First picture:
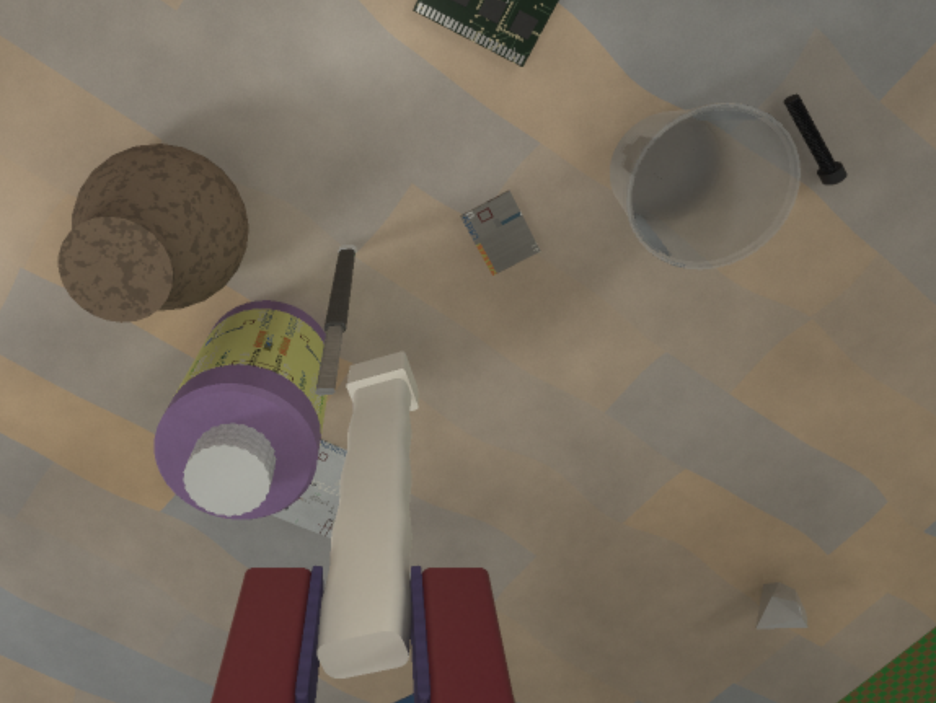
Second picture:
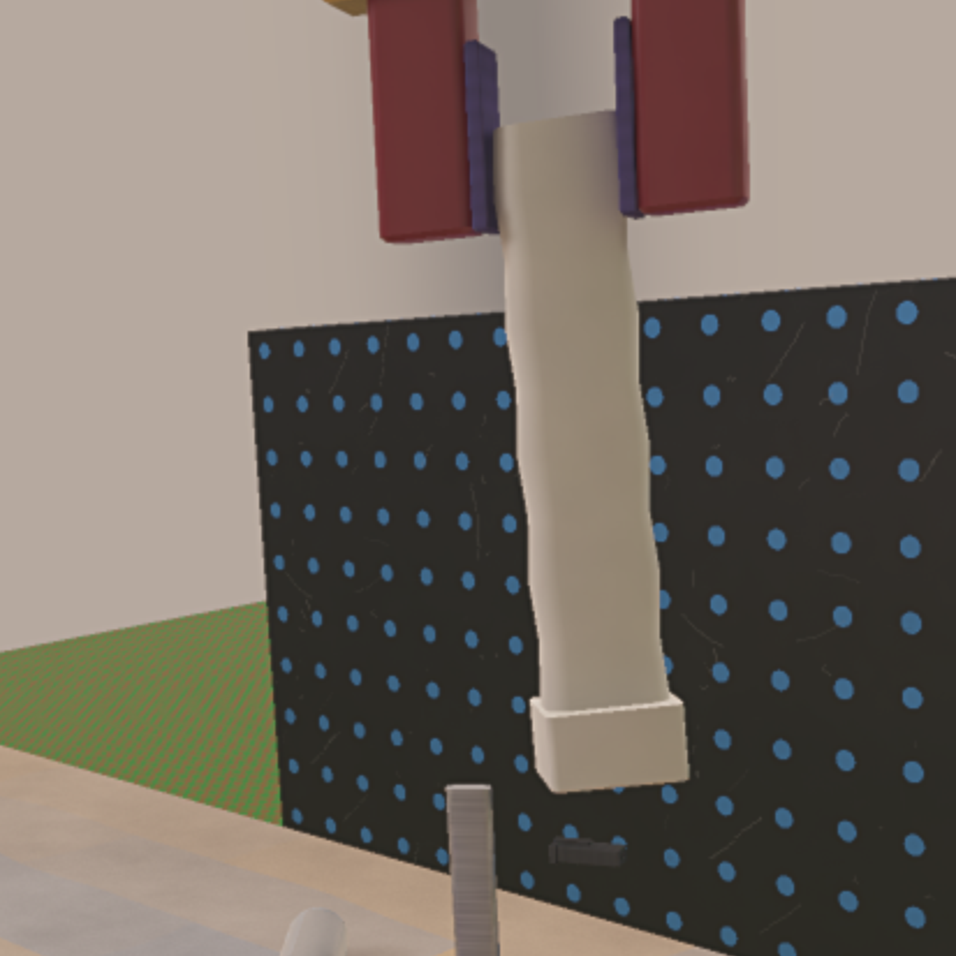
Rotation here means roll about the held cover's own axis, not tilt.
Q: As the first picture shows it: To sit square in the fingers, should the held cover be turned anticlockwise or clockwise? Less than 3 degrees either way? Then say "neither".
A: Clockwise

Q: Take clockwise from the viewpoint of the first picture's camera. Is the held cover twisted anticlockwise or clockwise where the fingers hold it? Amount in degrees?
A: Anticlockwise, 18.6 degrees

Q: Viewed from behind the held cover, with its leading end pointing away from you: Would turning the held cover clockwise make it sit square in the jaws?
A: Yes
